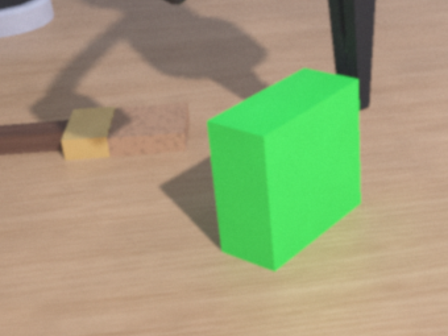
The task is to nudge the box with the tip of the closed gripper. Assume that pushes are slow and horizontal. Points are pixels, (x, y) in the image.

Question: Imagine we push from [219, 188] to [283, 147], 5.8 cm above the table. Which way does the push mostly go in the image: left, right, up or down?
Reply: right

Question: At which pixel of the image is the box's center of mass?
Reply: [290, 165]

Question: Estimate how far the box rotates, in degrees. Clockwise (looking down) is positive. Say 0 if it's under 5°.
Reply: -8
